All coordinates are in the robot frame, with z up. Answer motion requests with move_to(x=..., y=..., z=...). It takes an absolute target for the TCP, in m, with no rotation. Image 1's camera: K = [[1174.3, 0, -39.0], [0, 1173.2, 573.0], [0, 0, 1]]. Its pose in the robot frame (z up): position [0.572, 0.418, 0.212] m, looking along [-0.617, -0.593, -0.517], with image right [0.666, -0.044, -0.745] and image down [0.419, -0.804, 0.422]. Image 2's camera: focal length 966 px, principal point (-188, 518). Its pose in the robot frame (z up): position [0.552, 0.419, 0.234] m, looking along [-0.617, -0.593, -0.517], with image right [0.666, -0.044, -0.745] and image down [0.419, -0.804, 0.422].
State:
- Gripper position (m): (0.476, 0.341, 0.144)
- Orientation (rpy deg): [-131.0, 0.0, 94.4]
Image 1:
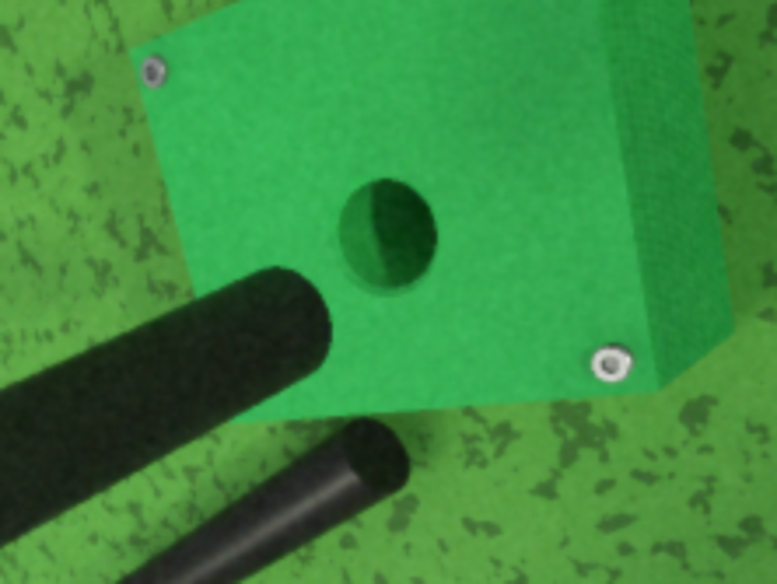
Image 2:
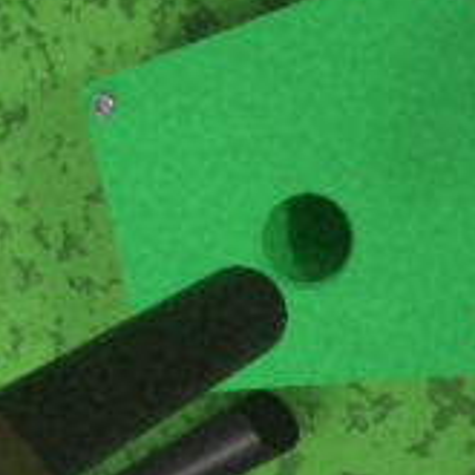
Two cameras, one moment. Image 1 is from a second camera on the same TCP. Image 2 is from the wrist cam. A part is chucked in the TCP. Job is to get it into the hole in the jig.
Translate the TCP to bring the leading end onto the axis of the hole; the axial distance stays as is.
move_to(x=0.469, y=0.342, z=0.144)
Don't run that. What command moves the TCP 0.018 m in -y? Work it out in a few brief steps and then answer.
Now at (0.476, 0.341, 0.144)
Move by (0.000, -0.018, 0.000)
x: 0.476 + 0.000 = 0.476
y: 0.341 - 0.018 = 0.323
z: 0.144 + 0.000 = 0.144
So: move_to(x=0.476, y=0.323, z=0.144)
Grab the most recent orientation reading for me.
[-131.0, 0.0, 94.4]
